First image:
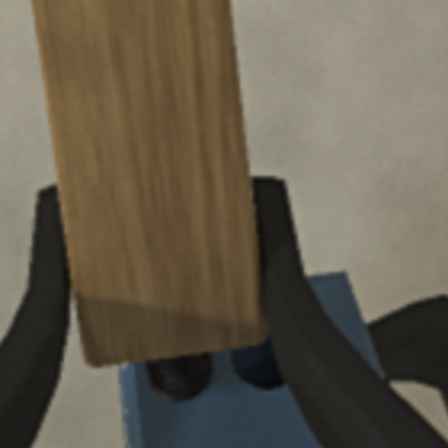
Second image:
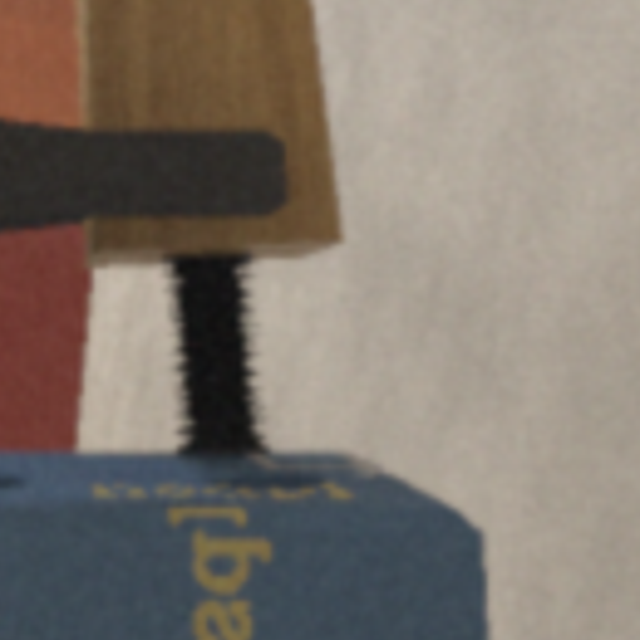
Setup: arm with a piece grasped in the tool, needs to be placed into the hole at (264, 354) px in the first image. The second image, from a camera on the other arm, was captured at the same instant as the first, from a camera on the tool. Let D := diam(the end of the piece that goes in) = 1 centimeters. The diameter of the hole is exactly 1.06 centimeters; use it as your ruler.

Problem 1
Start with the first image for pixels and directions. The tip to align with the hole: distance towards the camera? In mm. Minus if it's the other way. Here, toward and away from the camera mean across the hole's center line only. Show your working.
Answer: The first image: tip at (180, 371), hole at (264, 354)
The second image: tip at (222, 454), hole at (260, 479)
Let g be the gap along the axis, d the offset away from the first image's camera, and s the offset to the right in the first image
s ≈ -12.5 mm
In the first image it looks -3.1 mm out along the axis: 0.63 g + 0.78 d + 0.04 s = -3.1
In the second image it looks 2.4 mm out along the axis: 0.99 g - 0.14 s = 2.4
Solving: g = 0.7 mm, d = -3.9 mm
Answer: -3.9

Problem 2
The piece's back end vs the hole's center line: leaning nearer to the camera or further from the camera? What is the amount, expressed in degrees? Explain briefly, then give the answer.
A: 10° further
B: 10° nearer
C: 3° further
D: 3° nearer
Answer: Tip at (180, 371)
50 mm back along its center line: (146, 109)
If it were straight, that would be at (175, 93)
The difference has a component of 15.2 px nearer to the camera
At about 5.17 px/mm, that's 15.2 / 5.17 = 2.9 mm
Its back end leans asin(2.9 / 50) = 3° that way, so its tip points further from the camera
Answer: D
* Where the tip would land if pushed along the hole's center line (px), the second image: (222, 459)
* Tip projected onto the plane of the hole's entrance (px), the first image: (180, 373)
